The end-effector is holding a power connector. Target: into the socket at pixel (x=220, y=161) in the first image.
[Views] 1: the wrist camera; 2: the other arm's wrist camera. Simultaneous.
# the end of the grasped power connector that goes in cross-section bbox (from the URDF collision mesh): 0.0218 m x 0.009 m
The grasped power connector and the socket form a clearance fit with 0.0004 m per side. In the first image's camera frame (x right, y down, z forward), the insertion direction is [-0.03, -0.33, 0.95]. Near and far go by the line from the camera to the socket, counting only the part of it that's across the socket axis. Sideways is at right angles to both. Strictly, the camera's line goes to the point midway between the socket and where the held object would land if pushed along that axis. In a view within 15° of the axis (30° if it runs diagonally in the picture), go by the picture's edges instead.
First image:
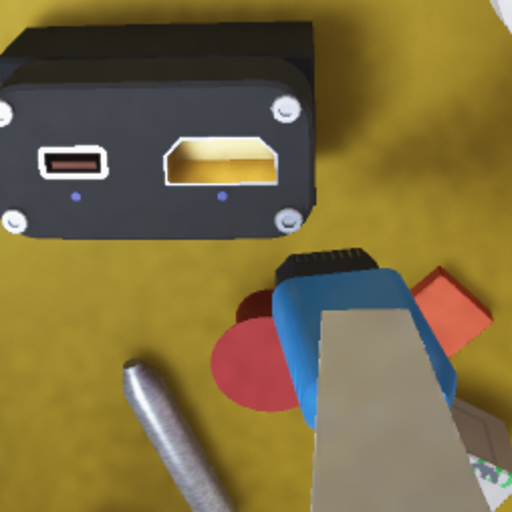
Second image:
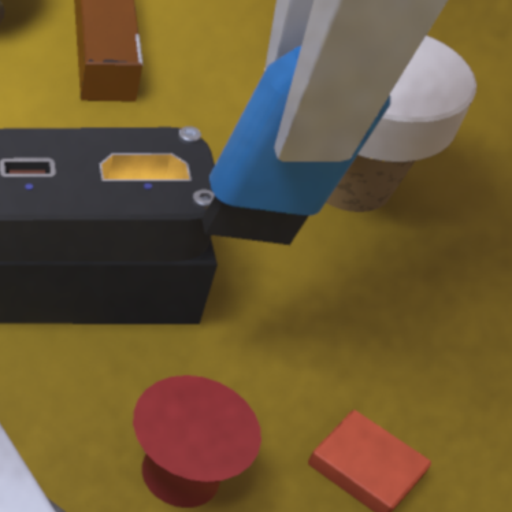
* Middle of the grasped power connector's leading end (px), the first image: (325, 268)
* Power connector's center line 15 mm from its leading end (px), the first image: (341, 305)
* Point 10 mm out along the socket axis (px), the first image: (216, 181)
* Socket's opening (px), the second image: (144, 166)
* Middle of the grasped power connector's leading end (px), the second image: (243, 227)
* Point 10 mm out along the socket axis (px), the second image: (149, 139)
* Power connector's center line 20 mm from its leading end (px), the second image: (277, 170)
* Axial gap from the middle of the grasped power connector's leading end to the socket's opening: 2.1 mm
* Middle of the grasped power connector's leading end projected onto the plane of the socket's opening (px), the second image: (242, 233)
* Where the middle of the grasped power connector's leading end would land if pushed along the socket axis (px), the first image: (325, 264)
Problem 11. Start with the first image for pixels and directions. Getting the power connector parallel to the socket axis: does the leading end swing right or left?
Right
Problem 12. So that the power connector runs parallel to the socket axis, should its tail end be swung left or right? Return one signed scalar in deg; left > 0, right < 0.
10
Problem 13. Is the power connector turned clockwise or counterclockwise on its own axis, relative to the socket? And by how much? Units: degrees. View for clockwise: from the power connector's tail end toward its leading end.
0°
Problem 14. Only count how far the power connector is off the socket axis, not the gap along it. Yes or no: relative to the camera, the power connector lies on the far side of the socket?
Yes
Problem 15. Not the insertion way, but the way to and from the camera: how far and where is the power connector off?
22.9 mm too far from the camera
